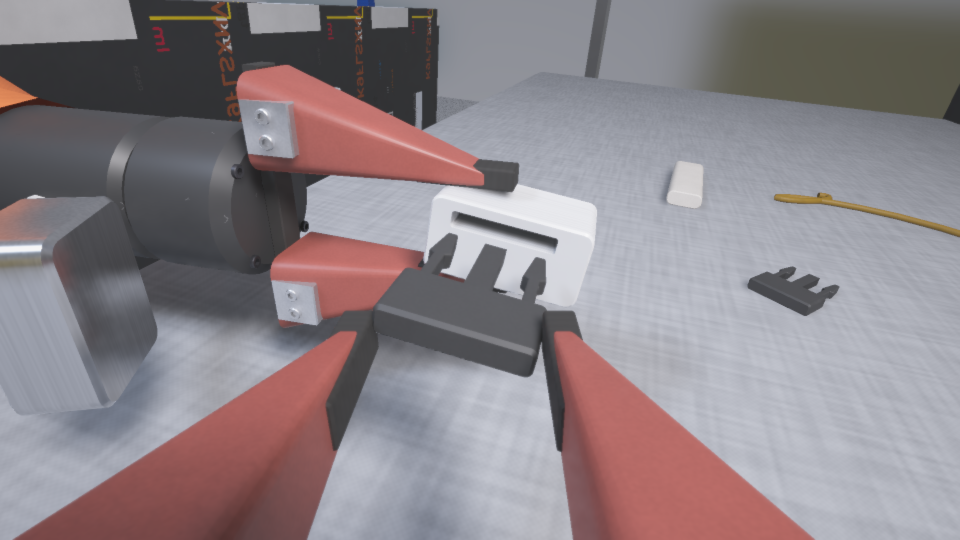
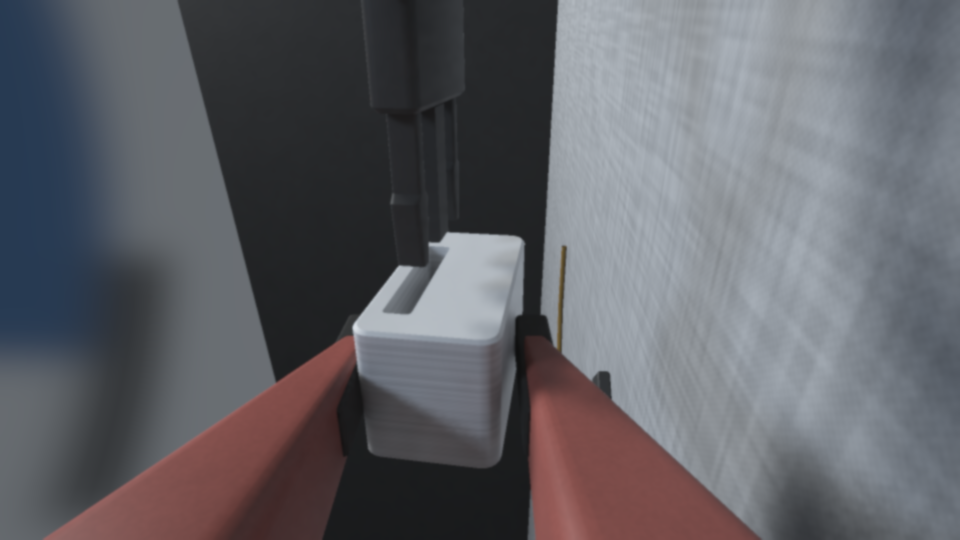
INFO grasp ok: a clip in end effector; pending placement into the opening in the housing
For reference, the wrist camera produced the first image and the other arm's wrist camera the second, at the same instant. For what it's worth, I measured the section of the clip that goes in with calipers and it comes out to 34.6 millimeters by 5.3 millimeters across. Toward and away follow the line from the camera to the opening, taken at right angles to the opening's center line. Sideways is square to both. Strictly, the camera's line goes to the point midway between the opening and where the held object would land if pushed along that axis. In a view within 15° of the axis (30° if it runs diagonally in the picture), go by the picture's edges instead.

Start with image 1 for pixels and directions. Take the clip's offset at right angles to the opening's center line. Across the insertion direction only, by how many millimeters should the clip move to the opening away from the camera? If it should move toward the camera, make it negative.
-3 mm
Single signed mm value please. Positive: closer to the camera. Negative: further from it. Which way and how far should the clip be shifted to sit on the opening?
3
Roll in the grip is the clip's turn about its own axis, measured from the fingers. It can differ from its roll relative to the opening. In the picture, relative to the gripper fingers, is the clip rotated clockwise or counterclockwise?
It's rotated clockwise.
